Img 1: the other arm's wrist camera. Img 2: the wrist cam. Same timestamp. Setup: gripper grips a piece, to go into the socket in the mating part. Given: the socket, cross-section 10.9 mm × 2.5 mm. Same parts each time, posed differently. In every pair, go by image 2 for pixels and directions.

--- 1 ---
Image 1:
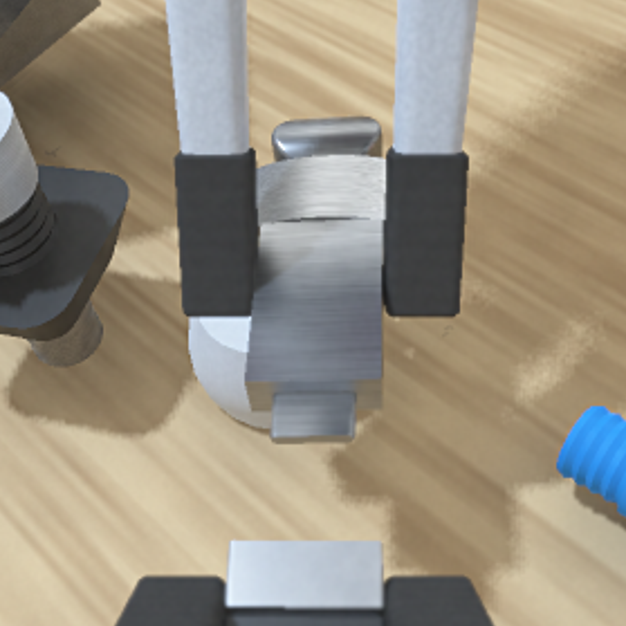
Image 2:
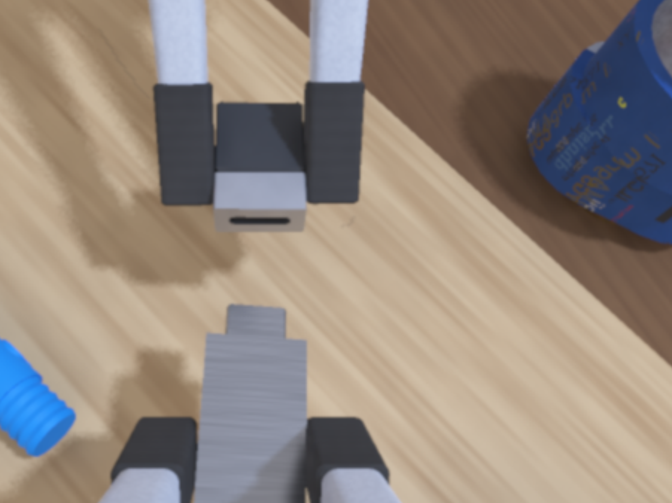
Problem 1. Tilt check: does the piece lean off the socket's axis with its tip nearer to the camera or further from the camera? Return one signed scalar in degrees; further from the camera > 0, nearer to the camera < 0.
0
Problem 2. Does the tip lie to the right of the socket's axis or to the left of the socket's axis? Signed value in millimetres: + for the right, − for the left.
-0.5
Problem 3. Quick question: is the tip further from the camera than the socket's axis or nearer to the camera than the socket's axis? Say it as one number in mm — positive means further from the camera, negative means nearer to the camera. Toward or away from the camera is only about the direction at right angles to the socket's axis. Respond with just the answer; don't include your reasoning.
1.3
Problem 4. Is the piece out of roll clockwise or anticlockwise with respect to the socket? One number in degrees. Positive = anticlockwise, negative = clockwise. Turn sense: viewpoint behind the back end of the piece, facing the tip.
-5
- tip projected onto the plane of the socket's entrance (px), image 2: [256, 224]
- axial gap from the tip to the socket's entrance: 16.2 mm

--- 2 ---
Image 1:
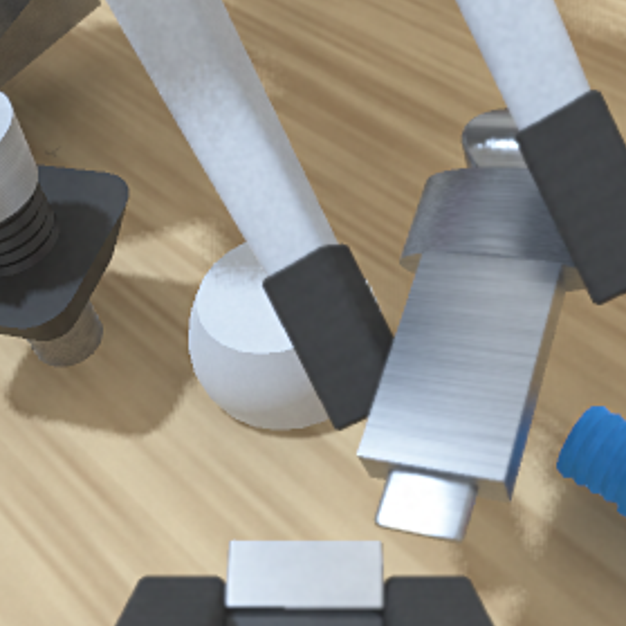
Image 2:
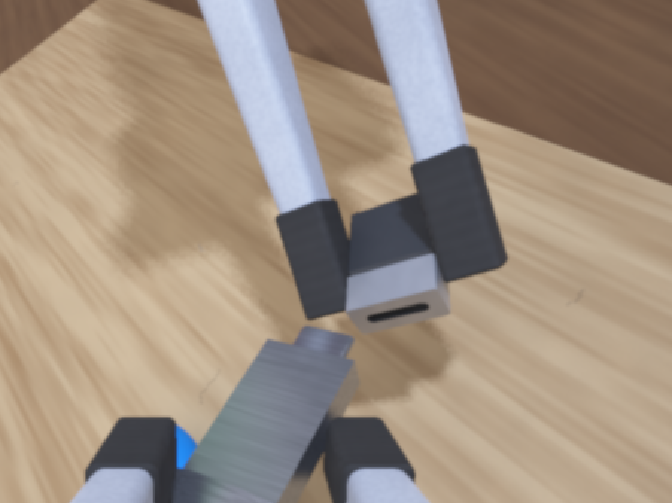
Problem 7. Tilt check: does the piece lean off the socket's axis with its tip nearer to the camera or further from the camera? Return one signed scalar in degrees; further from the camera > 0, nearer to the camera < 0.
4
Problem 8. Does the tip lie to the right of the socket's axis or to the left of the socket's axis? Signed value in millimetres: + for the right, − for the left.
-11.3
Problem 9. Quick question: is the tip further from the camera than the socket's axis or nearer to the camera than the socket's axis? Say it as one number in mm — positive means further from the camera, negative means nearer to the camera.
3.7
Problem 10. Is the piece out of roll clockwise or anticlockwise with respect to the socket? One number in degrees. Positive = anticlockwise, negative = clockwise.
-15
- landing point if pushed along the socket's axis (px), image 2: [329, 323]
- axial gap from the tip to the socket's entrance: 2.1 mm

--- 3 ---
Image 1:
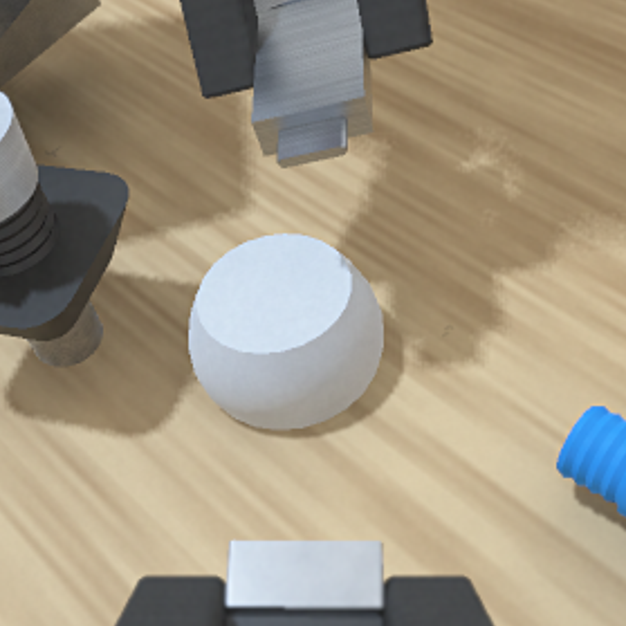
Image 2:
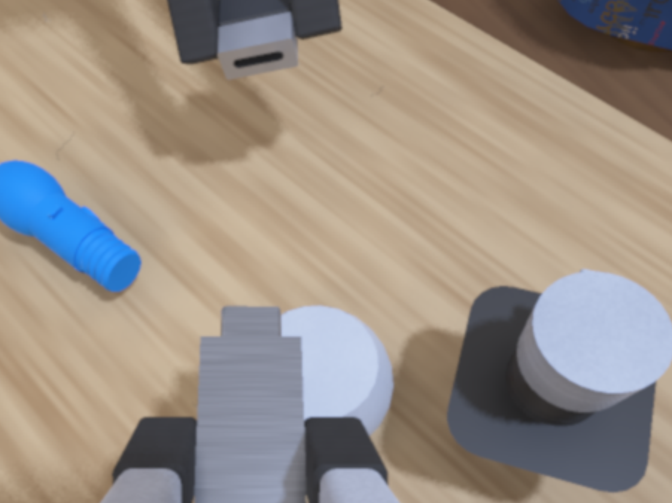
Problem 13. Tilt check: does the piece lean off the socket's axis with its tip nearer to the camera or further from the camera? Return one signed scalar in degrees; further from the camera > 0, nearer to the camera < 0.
0
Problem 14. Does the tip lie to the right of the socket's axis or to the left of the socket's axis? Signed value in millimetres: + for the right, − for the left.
-1.1
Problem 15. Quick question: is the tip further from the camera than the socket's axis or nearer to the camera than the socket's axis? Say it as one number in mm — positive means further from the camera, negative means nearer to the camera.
-3.5
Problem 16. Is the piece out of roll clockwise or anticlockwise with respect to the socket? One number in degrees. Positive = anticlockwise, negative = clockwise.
-15
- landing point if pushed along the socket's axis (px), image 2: [252, 46]
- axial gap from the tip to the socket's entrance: 59.8 mm

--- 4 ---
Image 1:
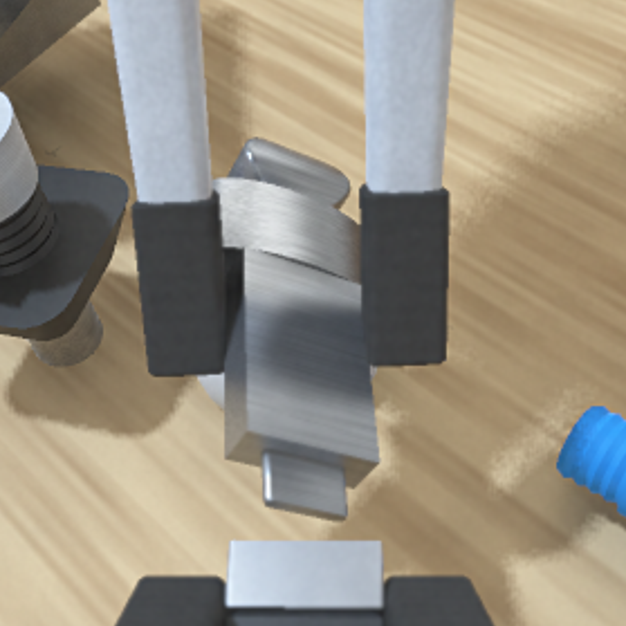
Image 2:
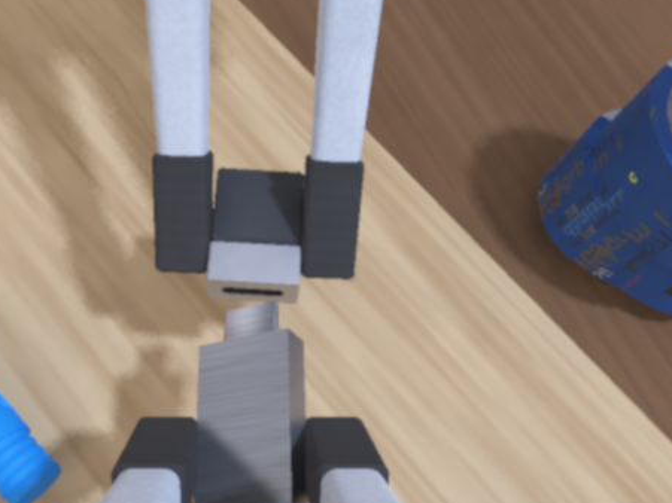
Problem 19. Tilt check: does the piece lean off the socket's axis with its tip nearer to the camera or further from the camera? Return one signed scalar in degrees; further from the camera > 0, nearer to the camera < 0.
0
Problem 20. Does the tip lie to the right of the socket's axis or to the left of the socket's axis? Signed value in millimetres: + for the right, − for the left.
-0.1
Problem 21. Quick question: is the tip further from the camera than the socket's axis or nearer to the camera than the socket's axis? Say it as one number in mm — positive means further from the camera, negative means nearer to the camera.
-2.4
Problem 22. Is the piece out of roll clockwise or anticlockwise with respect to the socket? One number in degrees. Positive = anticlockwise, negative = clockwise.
28
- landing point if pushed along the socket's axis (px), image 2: [252, 285]
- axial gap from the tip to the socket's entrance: 4.3 mm

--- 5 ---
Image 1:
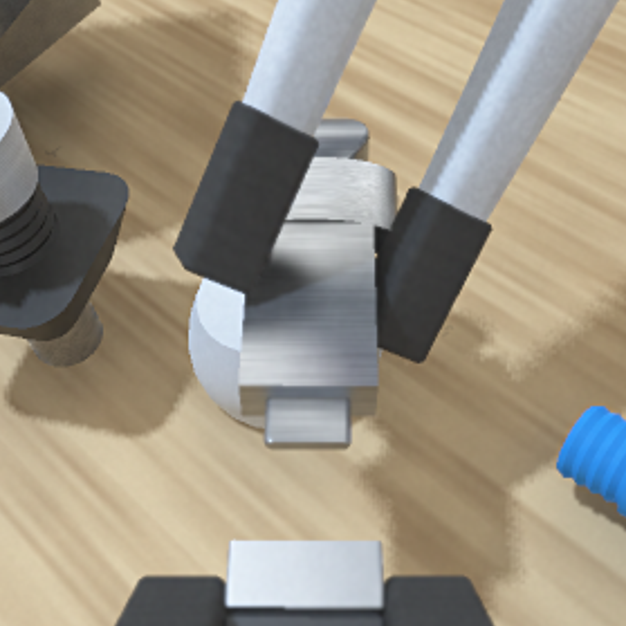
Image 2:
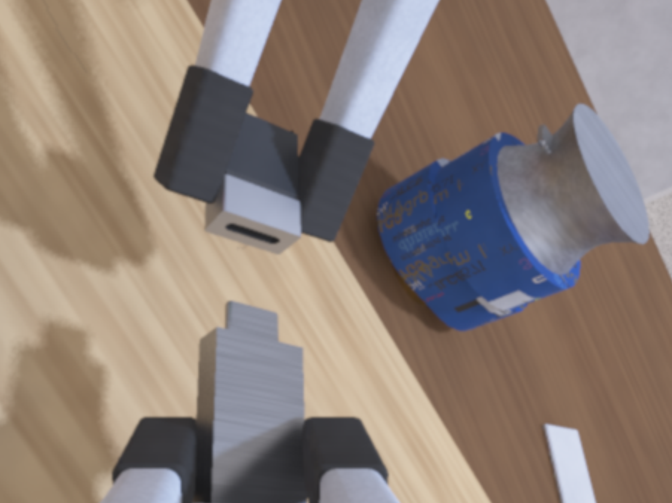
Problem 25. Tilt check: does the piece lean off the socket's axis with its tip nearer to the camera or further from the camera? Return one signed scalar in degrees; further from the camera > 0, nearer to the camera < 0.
0
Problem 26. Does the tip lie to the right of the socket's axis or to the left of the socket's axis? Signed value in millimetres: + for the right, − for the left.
-0.1
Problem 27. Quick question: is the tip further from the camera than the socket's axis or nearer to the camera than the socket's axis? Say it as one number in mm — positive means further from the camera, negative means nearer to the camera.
0.2
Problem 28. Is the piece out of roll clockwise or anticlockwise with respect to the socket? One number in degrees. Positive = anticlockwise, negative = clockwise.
0
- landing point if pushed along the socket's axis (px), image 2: [252, 234]
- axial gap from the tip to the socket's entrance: 14.5 mm
